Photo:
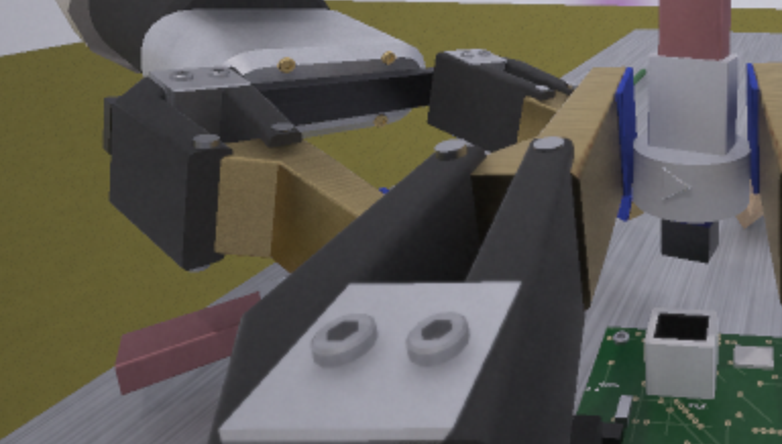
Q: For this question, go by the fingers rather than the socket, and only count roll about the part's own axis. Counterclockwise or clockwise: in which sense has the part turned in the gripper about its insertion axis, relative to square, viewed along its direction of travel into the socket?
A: Clockwise
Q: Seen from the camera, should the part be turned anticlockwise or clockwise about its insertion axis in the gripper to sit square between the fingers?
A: Anticlockwise
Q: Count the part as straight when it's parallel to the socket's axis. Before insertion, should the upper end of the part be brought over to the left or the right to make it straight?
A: left
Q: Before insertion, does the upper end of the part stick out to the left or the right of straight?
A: right
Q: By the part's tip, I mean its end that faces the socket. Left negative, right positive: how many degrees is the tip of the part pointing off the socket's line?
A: -2.0°
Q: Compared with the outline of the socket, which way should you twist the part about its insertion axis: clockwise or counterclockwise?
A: Twist it counterclockwise.
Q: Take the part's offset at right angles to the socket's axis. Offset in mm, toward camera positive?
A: 5.6 mm
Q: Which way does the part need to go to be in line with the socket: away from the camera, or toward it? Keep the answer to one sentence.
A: It needs to go away from the camera.
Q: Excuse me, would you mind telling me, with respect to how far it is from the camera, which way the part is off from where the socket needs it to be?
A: Too near the camera
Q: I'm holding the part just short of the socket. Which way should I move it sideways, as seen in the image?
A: Left.
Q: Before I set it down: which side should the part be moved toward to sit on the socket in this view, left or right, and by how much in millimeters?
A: Left, 2.2 millimeters
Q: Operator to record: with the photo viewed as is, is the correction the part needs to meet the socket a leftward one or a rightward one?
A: Leftward
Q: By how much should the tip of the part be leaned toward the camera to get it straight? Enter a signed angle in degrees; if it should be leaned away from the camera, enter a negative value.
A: -3.1°
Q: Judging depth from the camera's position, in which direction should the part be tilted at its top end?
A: Toward the camera's position
